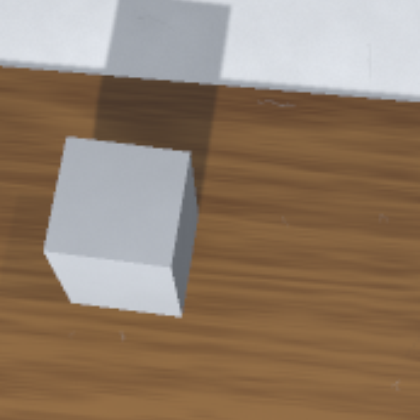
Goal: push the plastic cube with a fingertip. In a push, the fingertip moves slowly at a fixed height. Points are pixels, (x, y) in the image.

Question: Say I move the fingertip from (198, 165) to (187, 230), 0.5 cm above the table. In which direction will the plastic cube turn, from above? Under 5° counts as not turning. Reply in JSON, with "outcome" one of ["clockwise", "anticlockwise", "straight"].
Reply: {"outcome": "clockwise"}
